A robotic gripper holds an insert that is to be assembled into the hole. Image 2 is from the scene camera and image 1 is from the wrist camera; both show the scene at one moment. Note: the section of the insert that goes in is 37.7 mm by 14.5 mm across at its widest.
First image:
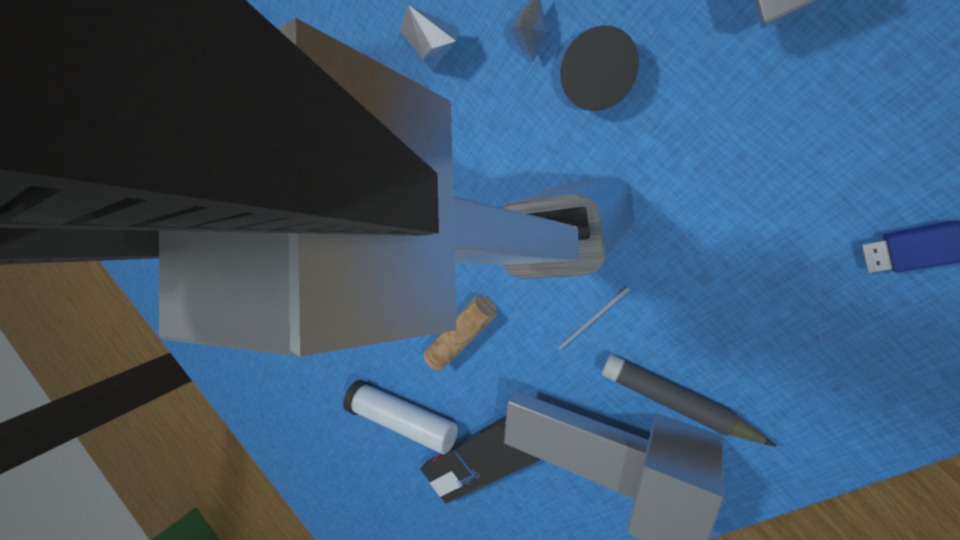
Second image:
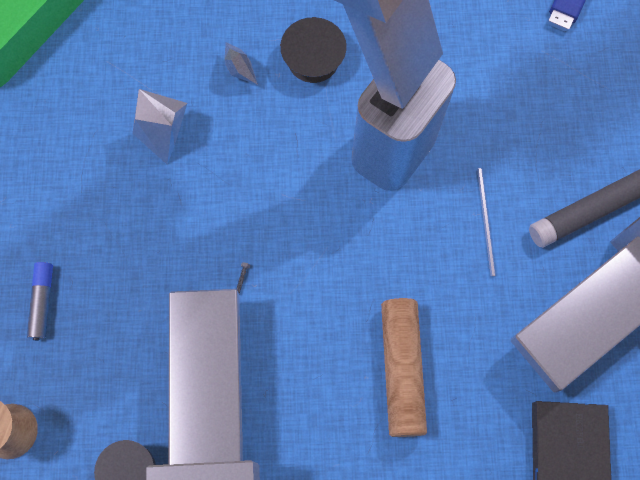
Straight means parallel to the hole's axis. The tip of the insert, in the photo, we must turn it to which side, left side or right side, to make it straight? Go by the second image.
left

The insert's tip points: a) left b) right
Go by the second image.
b

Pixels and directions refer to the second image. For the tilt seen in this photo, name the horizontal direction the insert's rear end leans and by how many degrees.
Left, 18°

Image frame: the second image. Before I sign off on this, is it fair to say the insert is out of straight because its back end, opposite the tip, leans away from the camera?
Yes

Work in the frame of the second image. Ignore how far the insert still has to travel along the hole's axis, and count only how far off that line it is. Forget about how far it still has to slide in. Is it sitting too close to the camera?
Yes

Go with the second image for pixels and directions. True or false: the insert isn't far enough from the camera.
True

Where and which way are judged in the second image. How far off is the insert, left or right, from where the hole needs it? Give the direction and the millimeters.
5.3 mm right

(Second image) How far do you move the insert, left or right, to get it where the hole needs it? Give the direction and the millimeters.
5.3 mm left
